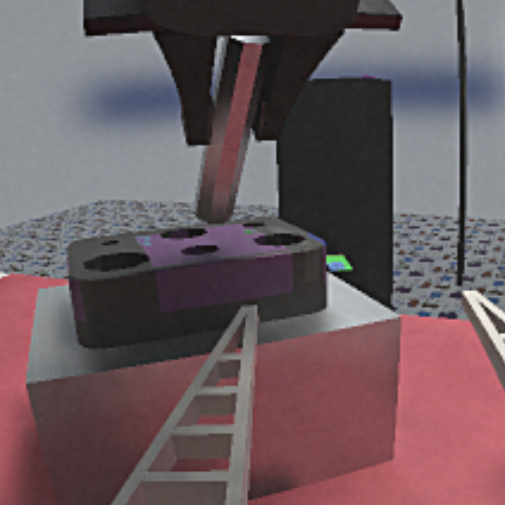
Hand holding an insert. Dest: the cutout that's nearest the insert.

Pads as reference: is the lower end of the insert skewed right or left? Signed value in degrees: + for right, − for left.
-7

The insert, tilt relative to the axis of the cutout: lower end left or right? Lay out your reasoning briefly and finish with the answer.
Lower end at (212, 212)
50 mm back along its center line: (236, 94)
If it were straight, that would be at (204, 80)
The difference has a component of 28.2 px right
At about 2.84 px/mm, that's 28.2 / 2.84 = 9.9 mm
Its top leans asin(9.9 / 50) = 11° that way, so its lower end points left
So: Left

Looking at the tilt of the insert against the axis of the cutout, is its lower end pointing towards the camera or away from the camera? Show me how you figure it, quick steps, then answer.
If it were straight, the insert would be seen about 80° from end-on
It's seen about 54° from end-on
Its top leans 80 - 54 = 26° towards the camera, so its lower end points away from the camera
So: Away

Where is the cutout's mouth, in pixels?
(200, 249)

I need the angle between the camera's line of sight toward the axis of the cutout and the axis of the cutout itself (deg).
76

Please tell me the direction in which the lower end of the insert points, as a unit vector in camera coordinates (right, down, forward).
[-0.21, 0.73, 0.65]
